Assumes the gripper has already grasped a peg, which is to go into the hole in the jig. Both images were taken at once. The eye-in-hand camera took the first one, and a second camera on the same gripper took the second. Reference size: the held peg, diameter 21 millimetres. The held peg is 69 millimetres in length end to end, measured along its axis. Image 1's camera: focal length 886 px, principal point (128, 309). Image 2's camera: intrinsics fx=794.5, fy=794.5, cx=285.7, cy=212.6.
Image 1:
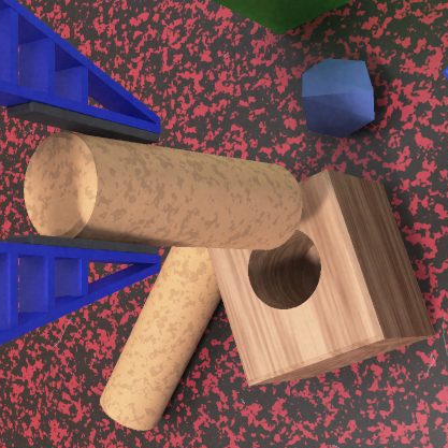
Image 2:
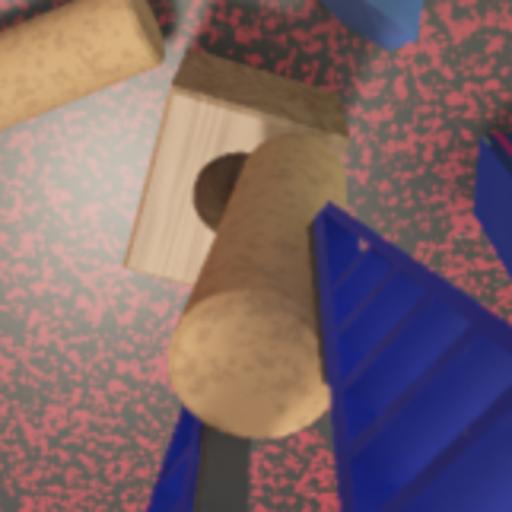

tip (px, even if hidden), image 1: (268, 207)
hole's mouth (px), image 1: (283, 268)
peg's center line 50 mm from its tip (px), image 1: (125, 193)
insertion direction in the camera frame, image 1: [0.62, 0.00, 0.78]
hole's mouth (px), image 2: (240, 197)
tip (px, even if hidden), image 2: (294, 181)
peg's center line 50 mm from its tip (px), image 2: (268, 298)
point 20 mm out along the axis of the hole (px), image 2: (236, 236)
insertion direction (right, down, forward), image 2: [-0.02, -0.41, 0.91]
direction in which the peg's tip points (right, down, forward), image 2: [0.08, -0.37, 0.93]
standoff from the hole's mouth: 14.1 mm
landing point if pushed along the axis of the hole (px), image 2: (292, 157)
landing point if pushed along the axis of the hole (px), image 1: (295, 212)

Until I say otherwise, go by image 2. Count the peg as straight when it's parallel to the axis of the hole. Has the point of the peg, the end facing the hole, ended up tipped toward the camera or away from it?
Away from it

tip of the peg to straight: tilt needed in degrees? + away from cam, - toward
-2°

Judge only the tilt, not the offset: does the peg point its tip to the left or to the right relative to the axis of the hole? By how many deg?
right, 6°

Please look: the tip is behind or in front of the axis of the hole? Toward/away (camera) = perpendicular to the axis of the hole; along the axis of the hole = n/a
in front

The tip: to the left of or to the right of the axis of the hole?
right
